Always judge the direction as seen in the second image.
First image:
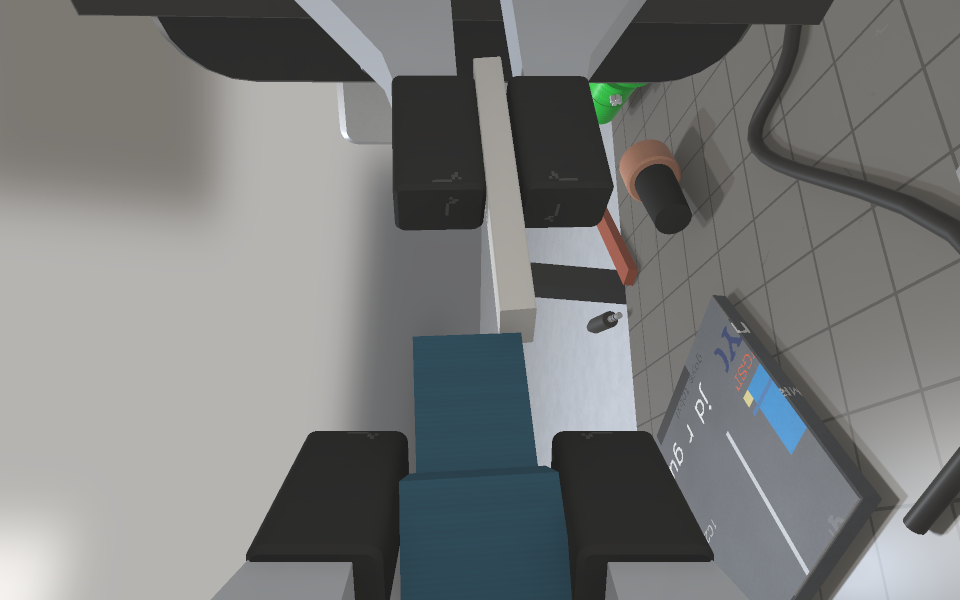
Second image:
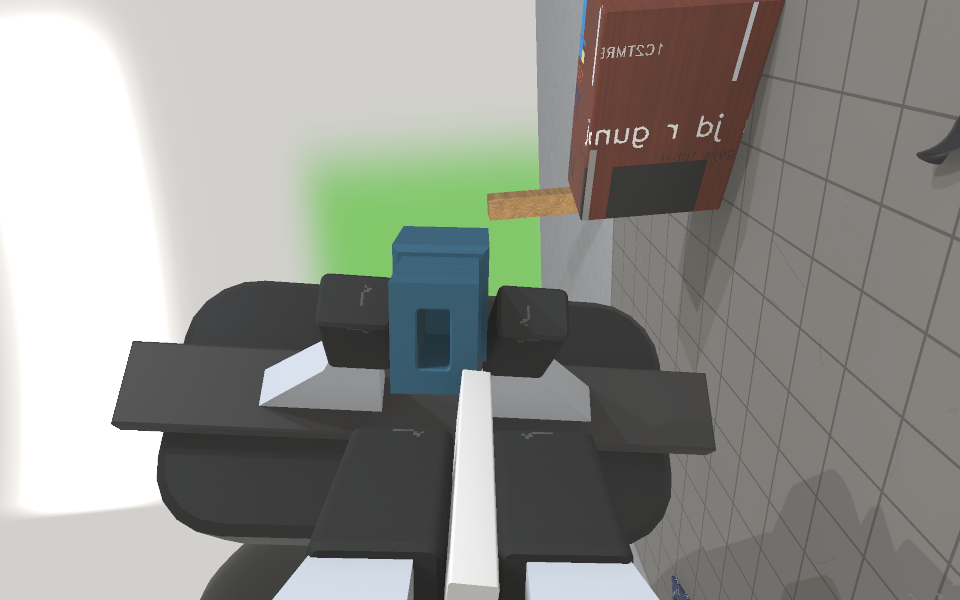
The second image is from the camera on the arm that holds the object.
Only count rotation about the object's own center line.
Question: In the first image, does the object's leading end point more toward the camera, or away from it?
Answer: Toward
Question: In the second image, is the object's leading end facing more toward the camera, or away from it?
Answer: Away
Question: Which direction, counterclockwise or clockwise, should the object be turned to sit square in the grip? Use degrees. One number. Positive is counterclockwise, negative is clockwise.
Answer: 5.3
